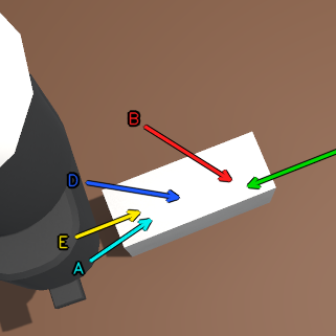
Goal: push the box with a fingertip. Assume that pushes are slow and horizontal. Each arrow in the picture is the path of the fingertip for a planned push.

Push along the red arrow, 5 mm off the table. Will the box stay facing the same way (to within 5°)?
No.
